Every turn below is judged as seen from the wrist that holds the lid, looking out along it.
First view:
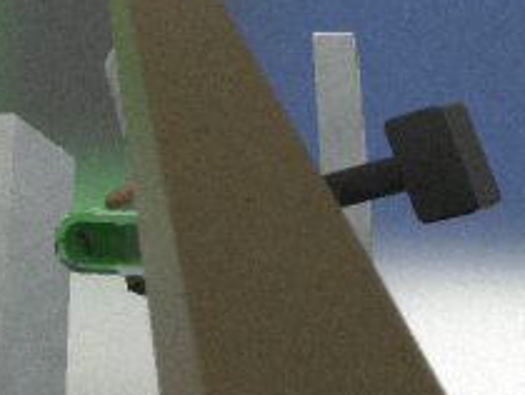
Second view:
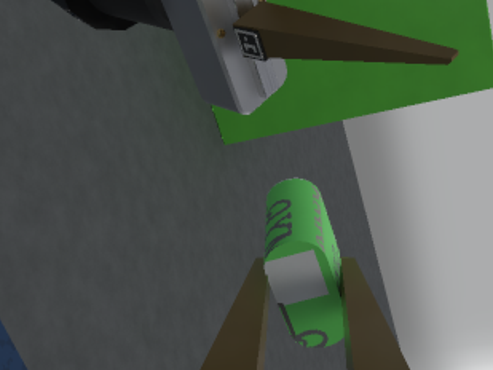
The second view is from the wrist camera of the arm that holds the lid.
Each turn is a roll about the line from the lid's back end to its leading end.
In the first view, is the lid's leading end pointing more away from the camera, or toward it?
toward

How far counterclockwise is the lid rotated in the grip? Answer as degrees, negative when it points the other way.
16.5

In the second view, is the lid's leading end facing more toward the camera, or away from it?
away
